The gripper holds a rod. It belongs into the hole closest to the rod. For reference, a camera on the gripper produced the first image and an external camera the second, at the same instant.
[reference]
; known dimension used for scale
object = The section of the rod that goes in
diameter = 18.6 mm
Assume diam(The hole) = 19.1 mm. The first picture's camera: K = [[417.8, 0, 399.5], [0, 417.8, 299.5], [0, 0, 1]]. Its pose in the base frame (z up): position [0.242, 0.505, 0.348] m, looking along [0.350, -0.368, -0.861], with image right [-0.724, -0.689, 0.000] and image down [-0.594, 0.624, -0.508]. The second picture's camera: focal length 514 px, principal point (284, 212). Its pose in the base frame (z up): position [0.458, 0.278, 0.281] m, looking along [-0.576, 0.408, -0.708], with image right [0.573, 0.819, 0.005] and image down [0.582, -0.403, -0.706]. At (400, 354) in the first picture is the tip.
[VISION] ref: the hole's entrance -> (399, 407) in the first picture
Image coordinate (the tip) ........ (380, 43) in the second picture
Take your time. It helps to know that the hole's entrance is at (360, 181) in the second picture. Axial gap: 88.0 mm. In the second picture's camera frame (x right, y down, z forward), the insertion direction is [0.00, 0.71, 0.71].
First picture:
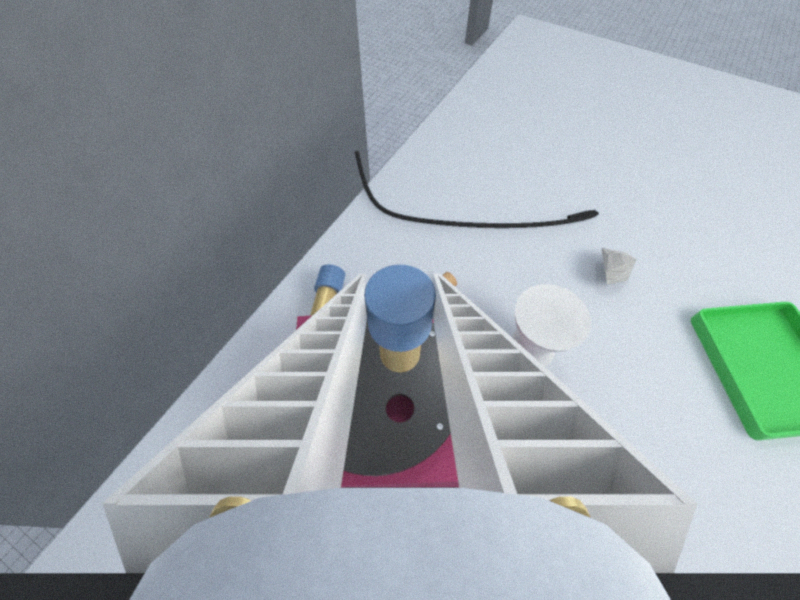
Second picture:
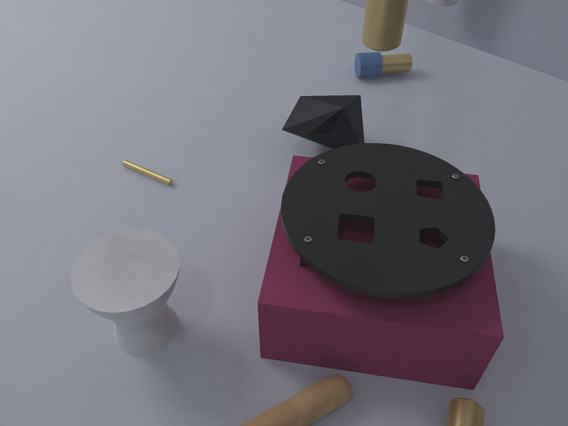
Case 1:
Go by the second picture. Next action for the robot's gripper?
It's lined up and straight, so slide it straight in.
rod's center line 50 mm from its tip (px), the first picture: (400, 301)
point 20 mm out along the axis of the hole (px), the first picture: (399, 398)
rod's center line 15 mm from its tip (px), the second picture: (385, 12)
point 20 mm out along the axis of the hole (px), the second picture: (364, 155)
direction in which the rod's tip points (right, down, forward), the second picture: [-0.01, 0.71, 0.71]
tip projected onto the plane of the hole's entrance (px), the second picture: (360, 181)
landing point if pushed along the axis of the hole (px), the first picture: (399, 407)
